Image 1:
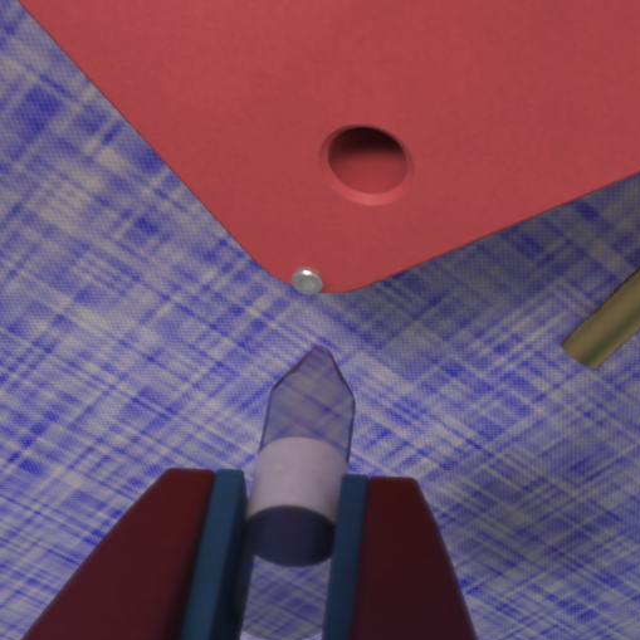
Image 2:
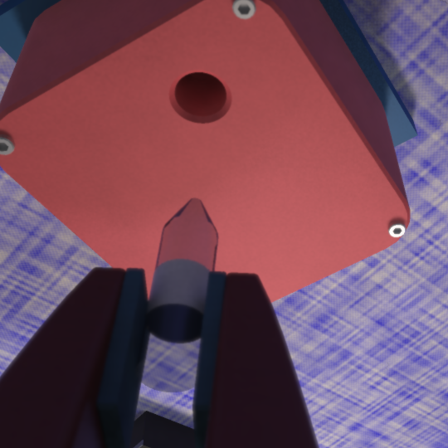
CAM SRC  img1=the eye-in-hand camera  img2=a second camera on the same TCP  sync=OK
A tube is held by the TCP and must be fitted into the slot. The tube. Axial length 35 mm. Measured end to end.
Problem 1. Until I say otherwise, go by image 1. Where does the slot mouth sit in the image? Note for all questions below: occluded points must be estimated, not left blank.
(366, 166)
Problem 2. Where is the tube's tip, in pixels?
(320, 353)
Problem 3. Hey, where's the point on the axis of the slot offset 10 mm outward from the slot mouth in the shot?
(355, 212)
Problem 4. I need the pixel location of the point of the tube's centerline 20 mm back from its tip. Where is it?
(299, 486)
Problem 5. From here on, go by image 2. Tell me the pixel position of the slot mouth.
(200, 97)
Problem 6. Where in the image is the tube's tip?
(195, 202)
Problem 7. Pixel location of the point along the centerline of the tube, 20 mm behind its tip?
(182, 290)
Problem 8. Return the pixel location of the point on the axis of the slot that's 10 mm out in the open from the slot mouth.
(198, 124)
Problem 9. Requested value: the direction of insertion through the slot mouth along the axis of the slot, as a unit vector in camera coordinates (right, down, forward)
[-0.14, -0.68, 0.72]
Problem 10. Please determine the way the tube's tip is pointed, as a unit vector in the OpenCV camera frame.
[-0.07, -0.71, 0.70]
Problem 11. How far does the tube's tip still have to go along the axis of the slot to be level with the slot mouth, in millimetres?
34.8 mm
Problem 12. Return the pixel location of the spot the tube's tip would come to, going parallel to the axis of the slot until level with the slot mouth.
(202, 94)
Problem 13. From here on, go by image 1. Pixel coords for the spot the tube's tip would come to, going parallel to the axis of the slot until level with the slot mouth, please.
(364, 169)
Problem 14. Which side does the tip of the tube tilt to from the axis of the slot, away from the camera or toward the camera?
away
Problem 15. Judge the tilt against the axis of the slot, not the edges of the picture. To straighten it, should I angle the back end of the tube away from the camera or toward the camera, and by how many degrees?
Away from the camera, 4 degrees
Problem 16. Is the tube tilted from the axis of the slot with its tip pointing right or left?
left
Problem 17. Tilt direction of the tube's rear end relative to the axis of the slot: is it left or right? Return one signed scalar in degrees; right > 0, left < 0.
3
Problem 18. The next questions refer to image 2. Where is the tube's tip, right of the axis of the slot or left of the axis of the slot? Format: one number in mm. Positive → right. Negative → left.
0.2
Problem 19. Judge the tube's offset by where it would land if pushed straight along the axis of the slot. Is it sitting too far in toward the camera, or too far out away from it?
Too far in toward the camera
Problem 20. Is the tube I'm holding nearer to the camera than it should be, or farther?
It's nearer than it should be.
